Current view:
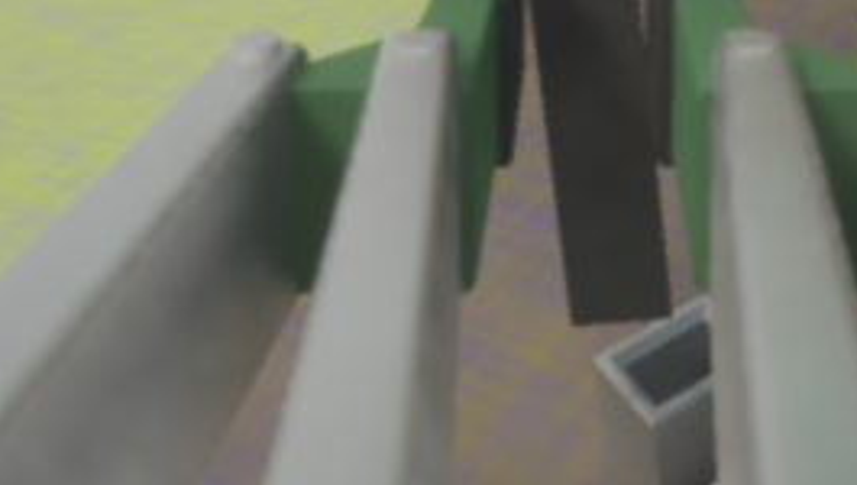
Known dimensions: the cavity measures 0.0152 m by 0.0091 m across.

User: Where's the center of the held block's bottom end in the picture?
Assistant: (621, 305)
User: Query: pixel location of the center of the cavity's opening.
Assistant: (681, 352)
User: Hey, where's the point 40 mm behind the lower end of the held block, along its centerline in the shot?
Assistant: (590, 46)
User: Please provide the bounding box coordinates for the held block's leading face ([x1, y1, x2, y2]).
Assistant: [574, 284, 669, 327]
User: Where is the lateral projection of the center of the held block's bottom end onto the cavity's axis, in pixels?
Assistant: (674, 287)
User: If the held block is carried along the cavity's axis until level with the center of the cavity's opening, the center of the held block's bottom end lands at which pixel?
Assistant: (630, 371)
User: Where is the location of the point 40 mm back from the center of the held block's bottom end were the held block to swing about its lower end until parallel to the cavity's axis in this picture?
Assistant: (589, 53)
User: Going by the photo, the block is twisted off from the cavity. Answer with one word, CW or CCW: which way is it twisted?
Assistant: CW
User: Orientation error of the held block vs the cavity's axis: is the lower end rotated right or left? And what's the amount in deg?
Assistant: 0°
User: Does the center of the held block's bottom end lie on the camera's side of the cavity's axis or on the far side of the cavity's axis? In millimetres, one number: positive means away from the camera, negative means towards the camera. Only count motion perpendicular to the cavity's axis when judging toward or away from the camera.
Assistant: -2.4
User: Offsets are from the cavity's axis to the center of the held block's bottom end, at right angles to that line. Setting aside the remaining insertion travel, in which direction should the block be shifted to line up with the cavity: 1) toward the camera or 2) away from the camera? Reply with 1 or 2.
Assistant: 2
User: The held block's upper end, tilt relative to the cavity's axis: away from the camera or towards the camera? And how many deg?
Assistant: away, 3°
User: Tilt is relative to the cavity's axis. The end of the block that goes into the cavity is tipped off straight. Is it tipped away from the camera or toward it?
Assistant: toward
